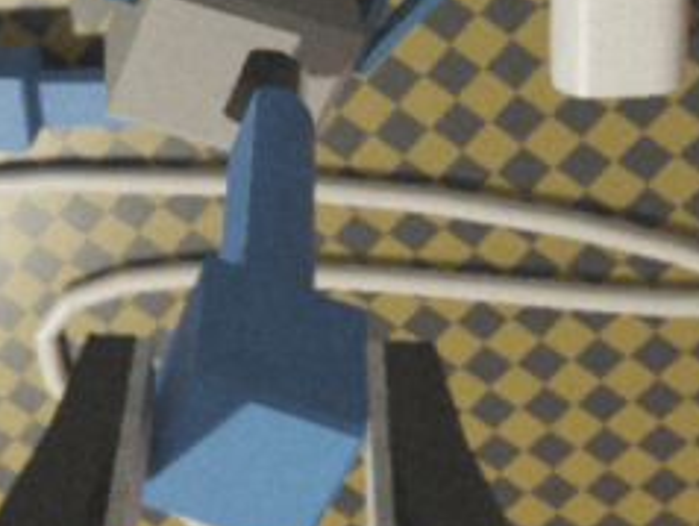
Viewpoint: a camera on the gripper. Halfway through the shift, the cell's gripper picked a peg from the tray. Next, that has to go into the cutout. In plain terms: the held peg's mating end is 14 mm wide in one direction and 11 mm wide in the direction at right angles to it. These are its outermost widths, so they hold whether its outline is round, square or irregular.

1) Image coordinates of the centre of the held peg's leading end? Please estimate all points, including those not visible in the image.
(268, 128)
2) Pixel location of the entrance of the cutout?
(261, 89)
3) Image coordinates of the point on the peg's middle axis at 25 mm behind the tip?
(263, 215)
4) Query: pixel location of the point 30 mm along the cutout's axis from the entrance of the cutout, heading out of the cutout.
(278, 198)
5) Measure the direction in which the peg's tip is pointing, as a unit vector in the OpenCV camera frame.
[0.12, -0.50, 0.86]
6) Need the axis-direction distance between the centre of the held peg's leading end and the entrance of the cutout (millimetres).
11.6
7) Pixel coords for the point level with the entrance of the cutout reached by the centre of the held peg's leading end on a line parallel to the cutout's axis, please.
(262, 89)
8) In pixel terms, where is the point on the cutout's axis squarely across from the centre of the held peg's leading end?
(267, 128)
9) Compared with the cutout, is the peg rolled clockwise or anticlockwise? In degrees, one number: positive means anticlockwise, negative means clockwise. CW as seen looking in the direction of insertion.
0
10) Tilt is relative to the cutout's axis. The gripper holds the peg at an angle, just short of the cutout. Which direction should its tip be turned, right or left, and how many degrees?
Left, 6 degrees
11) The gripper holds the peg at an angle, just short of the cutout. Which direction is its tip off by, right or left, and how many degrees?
Right, 6 degrees
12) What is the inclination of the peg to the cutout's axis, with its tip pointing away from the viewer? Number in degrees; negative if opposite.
+5
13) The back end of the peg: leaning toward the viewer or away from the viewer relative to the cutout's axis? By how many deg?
5° toward
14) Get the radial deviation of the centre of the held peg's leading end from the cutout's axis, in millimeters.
0.1
